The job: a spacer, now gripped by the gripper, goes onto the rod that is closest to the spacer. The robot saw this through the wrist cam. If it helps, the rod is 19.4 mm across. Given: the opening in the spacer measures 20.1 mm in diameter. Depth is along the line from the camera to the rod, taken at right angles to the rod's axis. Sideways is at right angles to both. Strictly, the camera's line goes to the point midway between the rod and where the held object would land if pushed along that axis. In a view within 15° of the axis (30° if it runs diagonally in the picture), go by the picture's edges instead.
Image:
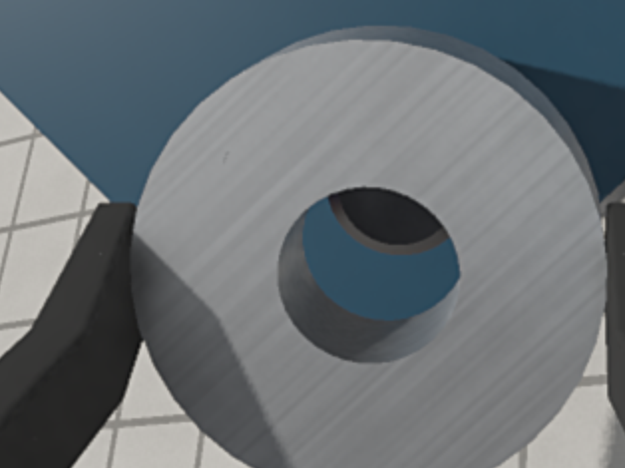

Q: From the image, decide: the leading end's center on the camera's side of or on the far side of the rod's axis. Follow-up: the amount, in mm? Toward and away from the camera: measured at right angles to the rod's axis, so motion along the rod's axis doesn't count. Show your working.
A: Leading end at (386, 240), rod at (397, 187)
Gap along the axis ≈ 9.4 mm
Pushed straight on, it lands at (397, 216)
Its miss has a component of 26.6 px away from the camera
Scale that way ≈ 7.57 px/mm
Offset = 26.6 / 7.57 = 3.5 mm
Answer: Far side, 3.5 mm

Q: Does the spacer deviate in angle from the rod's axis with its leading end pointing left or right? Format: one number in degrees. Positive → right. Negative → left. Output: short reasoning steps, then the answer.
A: Leading end at (386, 240)
10 mm back along its center line: (372, 268)
If it were straight, that would be at (372, 268)
The difference has a component of 0.0 px left
At about 8.98 px/mm, that's 0.0 / 8.98 = 0.0 mm
Its back end leans asin(0.0 / 10) = 0° that way
Answer: 0
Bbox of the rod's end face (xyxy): [338, 128, 457, 245]
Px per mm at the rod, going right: 7.8
